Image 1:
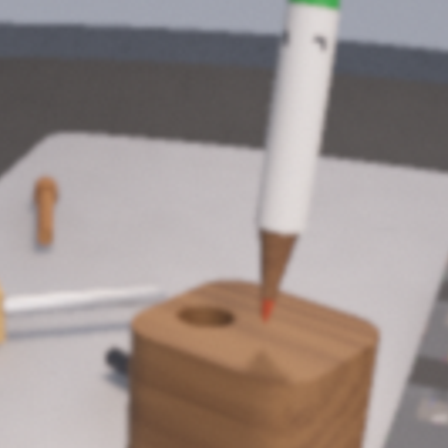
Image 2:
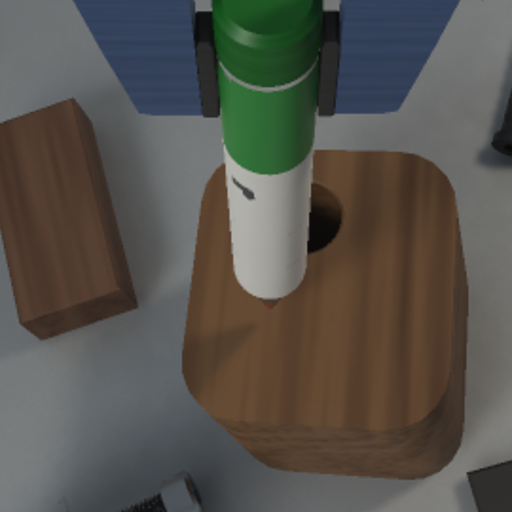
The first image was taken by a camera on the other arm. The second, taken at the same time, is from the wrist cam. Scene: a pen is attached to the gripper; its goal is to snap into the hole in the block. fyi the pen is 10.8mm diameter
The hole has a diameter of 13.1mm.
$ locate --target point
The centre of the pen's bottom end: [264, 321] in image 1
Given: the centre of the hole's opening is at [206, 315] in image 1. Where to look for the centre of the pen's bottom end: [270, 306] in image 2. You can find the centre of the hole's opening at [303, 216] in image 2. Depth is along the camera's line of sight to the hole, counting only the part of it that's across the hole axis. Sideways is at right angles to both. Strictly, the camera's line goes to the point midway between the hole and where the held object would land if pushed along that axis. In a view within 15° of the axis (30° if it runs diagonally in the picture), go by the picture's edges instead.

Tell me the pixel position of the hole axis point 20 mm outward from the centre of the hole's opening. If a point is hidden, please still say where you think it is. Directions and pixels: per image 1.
[212, 233]

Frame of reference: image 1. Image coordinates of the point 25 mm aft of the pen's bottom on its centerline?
[282, 209]

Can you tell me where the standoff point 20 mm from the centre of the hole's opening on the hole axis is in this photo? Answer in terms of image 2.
[284, 173]

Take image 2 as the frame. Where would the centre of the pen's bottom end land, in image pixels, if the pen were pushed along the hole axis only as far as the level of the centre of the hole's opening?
[275, 314]

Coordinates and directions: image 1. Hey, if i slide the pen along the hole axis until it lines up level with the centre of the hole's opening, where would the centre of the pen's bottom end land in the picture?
[262, 342]

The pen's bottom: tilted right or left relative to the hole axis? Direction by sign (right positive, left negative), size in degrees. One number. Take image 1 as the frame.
-3.8

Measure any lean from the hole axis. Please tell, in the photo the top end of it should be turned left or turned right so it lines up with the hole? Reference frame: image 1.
left

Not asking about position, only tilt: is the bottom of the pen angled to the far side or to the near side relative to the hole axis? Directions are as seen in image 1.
near side

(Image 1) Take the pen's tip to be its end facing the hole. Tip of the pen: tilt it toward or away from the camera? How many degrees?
Away, 9.3°

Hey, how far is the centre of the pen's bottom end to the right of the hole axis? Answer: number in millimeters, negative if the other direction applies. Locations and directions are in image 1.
13

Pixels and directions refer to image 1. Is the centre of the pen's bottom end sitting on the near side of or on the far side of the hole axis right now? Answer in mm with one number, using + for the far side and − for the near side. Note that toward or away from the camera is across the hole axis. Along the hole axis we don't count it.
-12
